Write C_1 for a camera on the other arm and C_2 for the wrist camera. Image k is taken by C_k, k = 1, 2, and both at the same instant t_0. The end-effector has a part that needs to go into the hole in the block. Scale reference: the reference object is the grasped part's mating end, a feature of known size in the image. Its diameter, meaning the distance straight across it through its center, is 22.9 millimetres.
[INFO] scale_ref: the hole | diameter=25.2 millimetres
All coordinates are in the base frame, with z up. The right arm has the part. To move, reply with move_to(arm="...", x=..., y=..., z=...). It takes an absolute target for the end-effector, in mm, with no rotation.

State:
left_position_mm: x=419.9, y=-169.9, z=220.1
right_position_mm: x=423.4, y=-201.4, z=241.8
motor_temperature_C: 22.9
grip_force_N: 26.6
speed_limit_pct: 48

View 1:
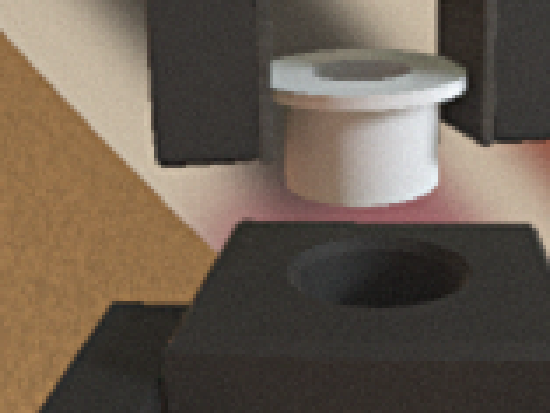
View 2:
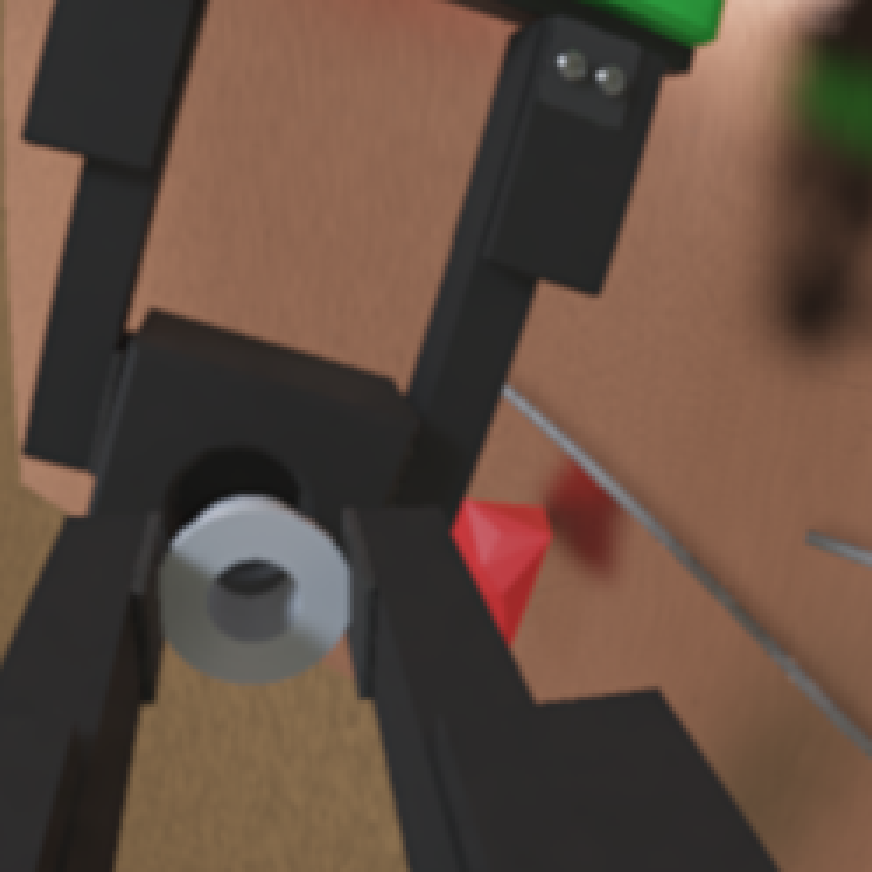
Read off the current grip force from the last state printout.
26.6 N
